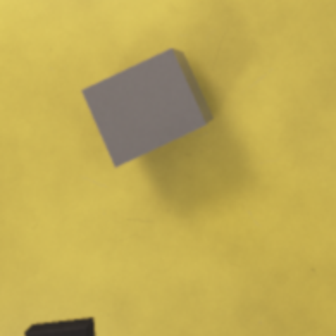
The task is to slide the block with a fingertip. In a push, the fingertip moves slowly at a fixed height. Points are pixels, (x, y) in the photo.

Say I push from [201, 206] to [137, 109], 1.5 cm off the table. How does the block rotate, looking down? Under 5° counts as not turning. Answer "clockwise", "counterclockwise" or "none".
clockwise
